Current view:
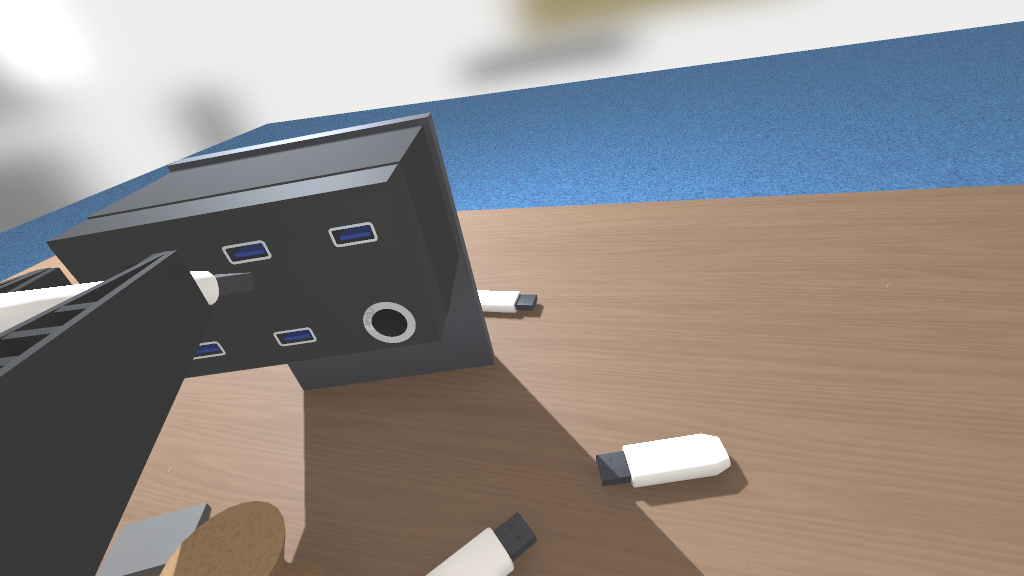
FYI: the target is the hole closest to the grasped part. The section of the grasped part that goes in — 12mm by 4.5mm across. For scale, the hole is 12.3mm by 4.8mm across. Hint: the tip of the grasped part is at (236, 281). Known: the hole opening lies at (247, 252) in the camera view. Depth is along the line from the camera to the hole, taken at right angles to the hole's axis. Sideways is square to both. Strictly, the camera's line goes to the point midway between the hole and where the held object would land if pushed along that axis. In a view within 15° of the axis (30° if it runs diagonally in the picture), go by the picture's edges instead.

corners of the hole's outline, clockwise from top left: (224, 248), (261, 242), (269, 256), (232, 262)
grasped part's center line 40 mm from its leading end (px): (51, 311)
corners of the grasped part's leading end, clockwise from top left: (219, 274), (252, 272), (254, 288), (221, 290)
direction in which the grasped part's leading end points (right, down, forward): [0.30, -0.14, 0.94]
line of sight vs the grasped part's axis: 50°
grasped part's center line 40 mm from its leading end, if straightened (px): (134, 390)
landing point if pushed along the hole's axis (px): (266, 249)
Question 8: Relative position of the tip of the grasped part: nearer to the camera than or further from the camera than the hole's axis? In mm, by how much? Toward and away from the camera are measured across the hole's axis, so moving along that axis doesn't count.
nearer, 5.5 mm
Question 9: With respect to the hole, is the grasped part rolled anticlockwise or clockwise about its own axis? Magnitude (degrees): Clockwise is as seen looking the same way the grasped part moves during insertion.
clockwise, 2°
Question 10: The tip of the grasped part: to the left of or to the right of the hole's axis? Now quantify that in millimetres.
right, 3.4 mm
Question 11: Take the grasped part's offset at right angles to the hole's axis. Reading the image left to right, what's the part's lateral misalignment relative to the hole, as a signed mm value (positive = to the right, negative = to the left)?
+3.4 mm
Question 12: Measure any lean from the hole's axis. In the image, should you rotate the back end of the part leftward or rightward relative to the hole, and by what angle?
Rightward, 30°
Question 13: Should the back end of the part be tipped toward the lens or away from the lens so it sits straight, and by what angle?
Away from the lens, 2°
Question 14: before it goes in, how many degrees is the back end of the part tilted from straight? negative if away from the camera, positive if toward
+2°
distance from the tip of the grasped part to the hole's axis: 6.5 mm
